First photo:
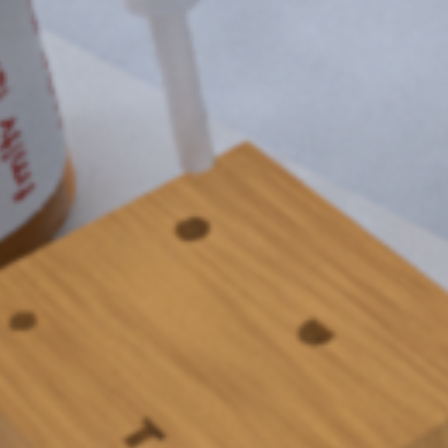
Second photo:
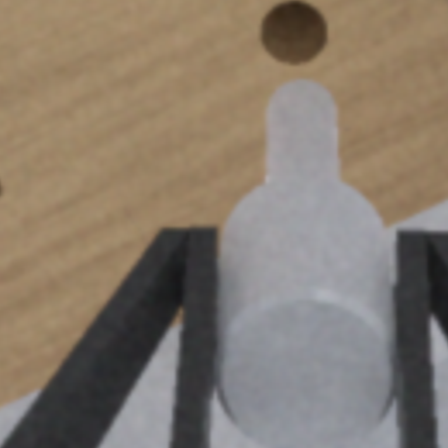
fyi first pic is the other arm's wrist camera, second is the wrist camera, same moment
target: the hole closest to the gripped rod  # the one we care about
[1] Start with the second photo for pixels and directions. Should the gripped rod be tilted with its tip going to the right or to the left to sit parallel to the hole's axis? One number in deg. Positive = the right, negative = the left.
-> 1
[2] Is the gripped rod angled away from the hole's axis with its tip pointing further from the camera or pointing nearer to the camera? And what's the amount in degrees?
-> 1° further
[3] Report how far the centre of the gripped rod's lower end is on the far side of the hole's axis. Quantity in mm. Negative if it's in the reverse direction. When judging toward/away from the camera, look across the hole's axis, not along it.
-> 2
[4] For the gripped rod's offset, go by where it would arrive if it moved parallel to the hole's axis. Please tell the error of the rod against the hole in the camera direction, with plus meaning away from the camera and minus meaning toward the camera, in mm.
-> +2 mm
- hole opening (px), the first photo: [192, 229]
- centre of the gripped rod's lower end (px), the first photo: [197, 163]
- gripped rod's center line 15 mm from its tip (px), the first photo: [178, 67]
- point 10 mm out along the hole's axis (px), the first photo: [180, 170]
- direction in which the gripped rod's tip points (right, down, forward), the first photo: [0.07, 0.66, 0.75]
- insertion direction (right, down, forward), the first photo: [0.05, 0.66, 0.75]
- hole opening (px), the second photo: [294, 32]
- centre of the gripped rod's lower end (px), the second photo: [301, 110]
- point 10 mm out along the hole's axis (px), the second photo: [292, 78]
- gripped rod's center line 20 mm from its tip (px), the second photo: [303, 218]
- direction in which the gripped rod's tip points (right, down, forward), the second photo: [0.03, -0.39, 0.92]
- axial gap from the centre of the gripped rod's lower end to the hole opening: 10 mm
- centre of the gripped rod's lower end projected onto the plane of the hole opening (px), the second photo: [302, 62]
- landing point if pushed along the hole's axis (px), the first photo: [208, 223]
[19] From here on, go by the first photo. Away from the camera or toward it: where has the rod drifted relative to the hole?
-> Away from it
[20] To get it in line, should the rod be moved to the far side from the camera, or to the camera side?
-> To the camera side, 1 mm.
